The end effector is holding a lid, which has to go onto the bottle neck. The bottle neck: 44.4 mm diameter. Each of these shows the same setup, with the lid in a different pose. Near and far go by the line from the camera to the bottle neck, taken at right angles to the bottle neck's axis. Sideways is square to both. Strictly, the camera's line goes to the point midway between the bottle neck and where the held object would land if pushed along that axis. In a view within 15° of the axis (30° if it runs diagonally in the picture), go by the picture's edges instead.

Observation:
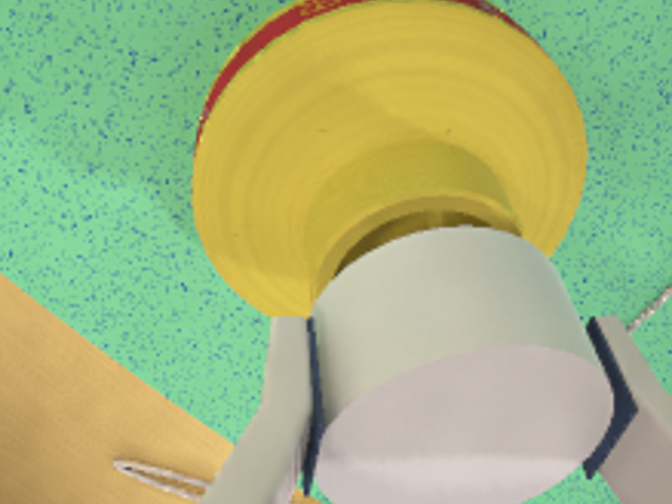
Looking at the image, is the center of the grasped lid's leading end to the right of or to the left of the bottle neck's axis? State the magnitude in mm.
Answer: 0.0 mm

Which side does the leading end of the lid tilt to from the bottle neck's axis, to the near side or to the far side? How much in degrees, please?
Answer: 0.0°

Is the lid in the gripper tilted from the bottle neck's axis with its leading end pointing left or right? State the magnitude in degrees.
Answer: 0.0°

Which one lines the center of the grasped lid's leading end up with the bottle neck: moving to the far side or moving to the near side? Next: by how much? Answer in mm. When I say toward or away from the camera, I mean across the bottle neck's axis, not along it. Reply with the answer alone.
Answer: 0.0 mm

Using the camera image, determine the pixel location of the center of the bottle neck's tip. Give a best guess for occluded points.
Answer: [424, 286]

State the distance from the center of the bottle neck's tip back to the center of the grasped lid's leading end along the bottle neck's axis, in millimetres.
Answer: 12.3 mm

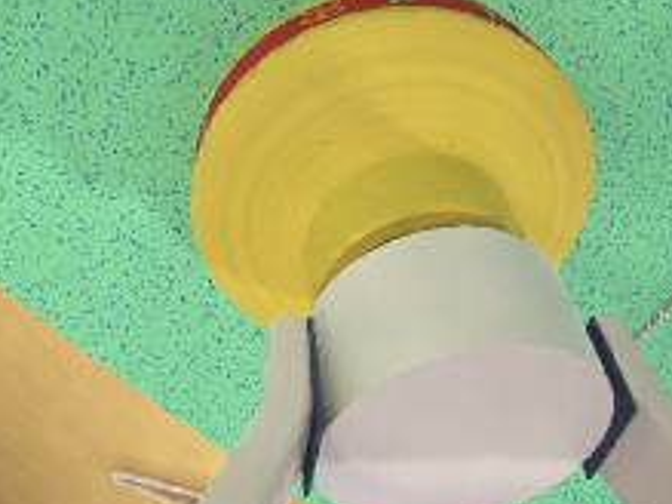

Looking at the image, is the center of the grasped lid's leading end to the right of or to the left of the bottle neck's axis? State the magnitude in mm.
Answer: right, 0.2 mm

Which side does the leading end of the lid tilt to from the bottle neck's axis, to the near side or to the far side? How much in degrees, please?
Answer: near side, 0.5°

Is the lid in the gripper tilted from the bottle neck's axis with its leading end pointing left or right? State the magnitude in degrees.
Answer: 0.0°

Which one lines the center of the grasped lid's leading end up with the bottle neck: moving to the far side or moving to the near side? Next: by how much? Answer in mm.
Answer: far side, 0.1 mm

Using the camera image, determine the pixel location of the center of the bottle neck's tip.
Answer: [427, 303]

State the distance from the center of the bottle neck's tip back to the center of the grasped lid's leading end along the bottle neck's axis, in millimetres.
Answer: 7.8 mm

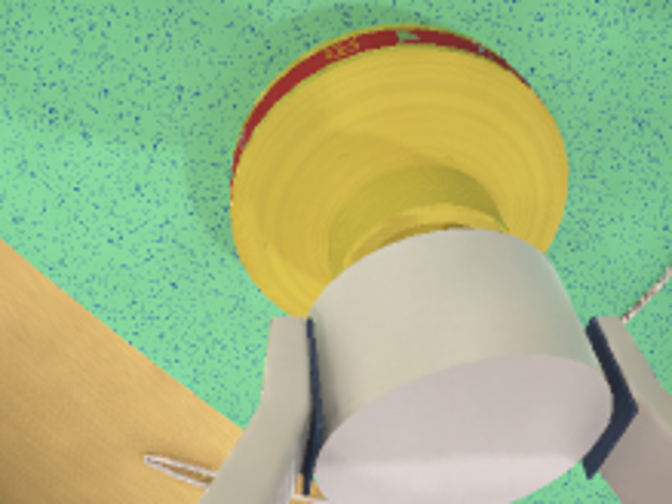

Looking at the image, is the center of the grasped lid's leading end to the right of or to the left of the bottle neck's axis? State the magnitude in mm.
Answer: left, 1.7 mm

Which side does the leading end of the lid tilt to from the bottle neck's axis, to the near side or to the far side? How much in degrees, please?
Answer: near side, 4.4°

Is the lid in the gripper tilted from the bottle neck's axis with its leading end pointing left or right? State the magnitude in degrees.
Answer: left, 0.1°

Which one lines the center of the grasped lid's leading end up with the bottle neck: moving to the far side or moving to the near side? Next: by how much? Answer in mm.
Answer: far side, 18.7 mm

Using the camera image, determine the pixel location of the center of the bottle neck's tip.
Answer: [429, 286]

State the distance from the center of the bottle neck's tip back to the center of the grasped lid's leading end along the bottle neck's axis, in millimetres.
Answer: 31.3 mm

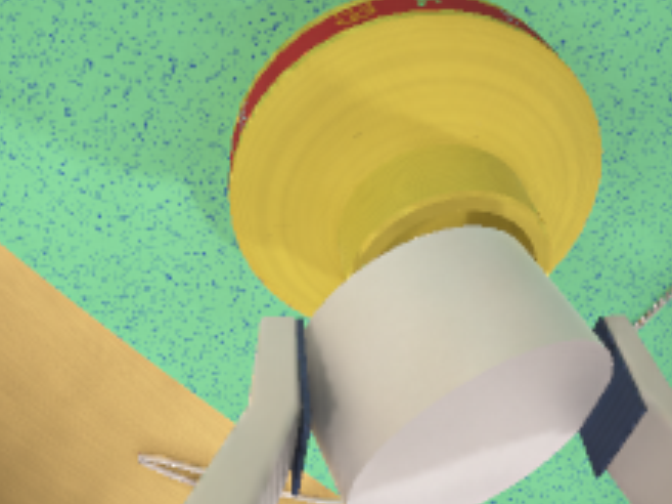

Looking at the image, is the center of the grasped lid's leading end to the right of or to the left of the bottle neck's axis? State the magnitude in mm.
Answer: left, 9.4 mm

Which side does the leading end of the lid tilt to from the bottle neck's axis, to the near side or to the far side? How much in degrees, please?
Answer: near side, 8.8°

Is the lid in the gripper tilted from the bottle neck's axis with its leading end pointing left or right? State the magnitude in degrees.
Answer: left, 14.9°

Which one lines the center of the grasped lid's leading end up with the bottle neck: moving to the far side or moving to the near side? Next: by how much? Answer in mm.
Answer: far side, 8.9 mm

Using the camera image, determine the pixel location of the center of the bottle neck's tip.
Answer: [453, 282]

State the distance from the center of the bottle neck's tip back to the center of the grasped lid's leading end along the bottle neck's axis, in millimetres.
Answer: 18.3 mm

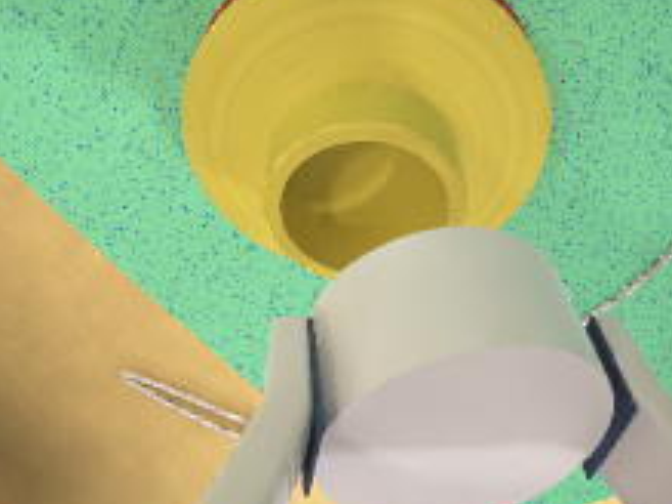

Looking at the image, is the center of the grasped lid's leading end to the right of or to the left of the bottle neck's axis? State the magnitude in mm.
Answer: right, 13.5 mm

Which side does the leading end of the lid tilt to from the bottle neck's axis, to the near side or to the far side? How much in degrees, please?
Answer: far side, 1.9°

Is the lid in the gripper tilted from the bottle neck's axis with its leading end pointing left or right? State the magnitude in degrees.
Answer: left, 8.9°

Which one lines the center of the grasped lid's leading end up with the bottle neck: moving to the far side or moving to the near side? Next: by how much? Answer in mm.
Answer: near side, 2.7 mm

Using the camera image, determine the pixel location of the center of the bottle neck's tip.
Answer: [364, 213]

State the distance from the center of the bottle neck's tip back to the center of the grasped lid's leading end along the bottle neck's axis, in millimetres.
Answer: 31.3 mm
